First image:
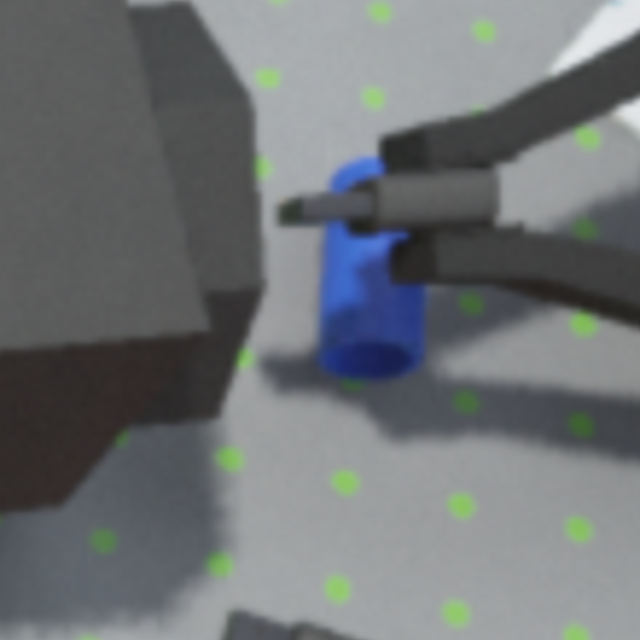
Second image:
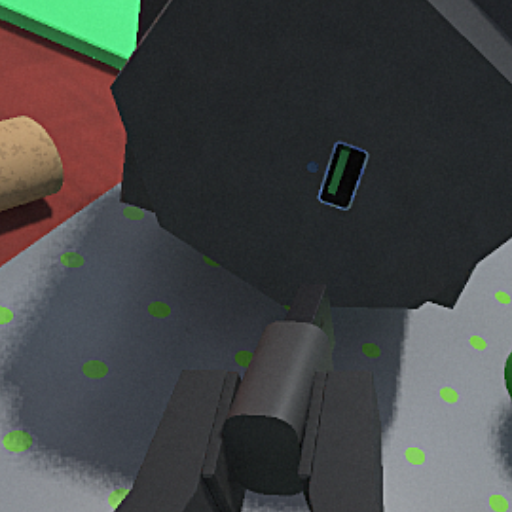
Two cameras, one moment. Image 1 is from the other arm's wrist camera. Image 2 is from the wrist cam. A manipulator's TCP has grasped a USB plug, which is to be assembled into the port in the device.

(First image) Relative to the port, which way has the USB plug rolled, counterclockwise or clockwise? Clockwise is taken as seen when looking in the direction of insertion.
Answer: Counterclockwise

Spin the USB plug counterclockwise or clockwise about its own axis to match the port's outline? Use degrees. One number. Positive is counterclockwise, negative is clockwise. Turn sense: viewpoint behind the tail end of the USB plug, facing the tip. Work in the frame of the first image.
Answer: -22.7

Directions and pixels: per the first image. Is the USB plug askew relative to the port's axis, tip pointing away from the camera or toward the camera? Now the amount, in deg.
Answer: 7.2 degrees away

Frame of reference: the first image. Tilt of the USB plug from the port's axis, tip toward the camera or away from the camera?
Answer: Away

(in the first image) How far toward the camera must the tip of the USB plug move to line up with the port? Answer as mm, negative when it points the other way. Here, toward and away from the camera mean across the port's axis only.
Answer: +8.4

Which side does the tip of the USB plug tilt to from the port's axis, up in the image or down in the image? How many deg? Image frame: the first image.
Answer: 1.6 degrees up

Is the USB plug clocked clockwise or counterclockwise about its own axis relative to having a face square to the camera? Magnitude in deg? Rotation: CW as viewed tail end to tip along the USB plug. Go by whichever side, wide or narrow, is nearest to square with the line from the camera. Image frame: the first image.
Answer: Can't tell exactly from this view: somewhere between 24.0 degrees clockwise and 16.0 degrees counterclockwise. I'd look again from closer, or from another side.

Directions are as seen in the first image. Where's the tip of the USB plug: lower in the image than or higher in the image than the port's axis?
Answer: Lower
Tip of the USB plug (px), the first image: (288, 211)
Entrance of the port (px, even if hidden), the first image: (163, 209)
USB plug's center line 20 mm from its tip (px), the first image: (405, 204)
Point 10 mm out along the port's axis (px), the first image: (220, 204)
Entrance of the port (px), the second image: (342, 176)
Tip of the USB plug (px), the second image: (318, 313)
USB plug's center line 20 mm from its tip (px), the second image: (288, 395)
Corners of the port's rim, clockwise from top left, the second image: (337, 142), (367, 153), (347, 209), (319, 199)
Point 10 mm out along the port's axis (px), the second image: (334, 211)
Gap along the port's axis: 25.9 mm
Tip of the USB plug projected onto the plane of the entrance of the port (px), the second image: (340, 216)
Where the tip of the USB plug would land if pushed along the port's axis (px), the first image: (144, 224)

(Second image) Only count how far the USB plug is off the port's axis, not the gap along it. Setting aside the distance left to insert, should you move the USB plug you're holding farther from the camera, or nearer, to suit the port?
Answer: Nearer

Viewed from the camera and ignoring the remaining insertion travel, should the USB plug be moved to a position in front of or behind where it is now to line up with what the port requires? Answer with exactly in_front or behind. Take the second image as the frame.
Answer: in_front
